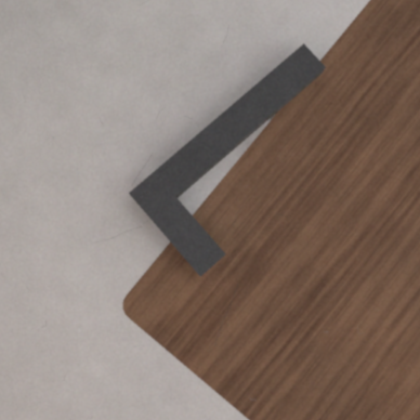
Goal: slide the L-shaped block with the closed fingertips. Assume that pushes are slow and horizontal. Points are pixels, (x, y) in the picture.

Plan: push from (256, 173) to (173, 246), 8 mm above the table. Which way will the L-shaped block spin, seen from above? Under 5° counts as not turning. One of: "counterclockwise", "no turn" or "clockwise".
clockwise
